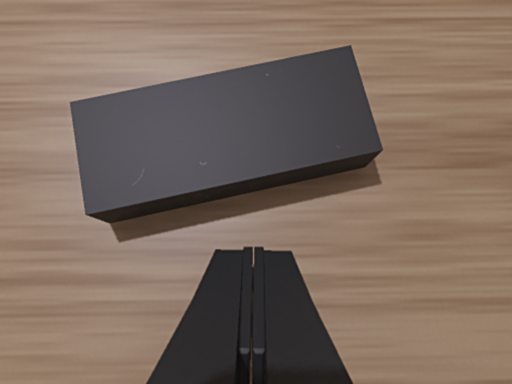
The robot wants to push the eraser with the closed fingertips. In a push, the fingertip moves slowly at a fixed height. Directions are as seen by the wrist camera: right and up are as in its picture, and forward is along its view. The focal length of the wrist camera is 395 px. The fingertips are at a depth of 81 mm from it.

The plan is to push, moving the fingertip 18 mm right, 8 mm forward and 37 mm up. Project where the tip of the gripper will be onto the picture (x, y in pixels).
[332, 103]

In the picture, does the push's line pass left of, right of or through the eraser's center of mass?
Right of it

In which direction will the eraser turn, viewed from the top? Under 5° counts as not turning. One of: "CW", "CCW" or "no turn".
CCW
